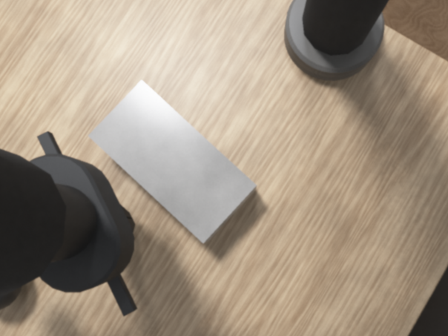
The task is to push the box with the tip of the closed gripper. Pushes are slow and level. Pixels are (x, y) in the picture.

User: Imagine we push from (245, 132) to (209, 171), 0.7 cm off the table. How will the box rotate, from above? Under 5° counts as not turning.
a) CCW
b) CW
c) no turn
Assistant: b
